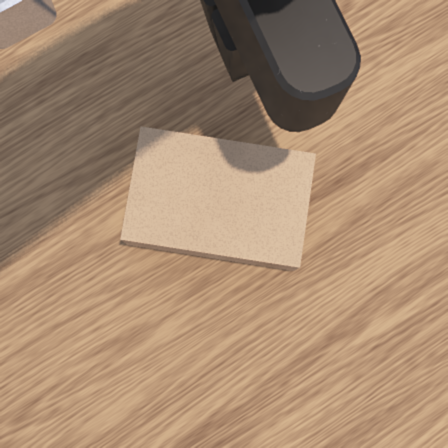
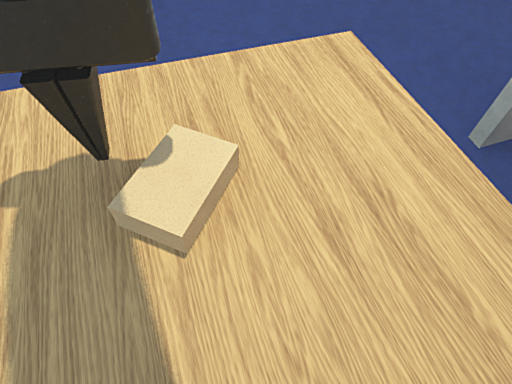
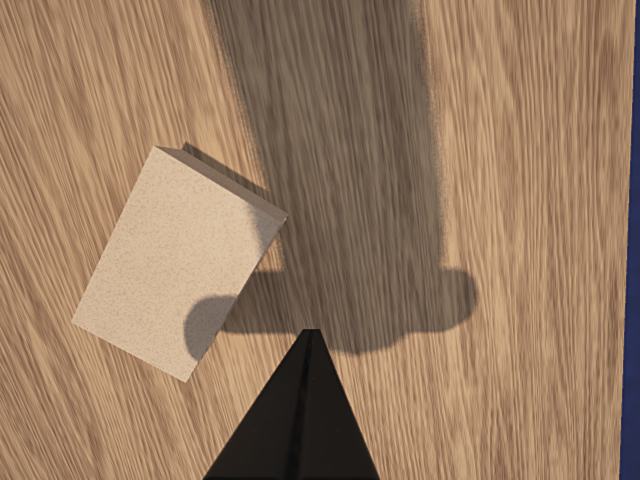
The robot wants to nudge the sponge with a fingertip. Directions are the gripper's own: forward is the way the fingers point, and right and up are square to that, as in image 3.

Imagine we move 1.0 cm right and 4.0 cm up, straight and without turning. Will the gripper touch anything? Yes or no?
No
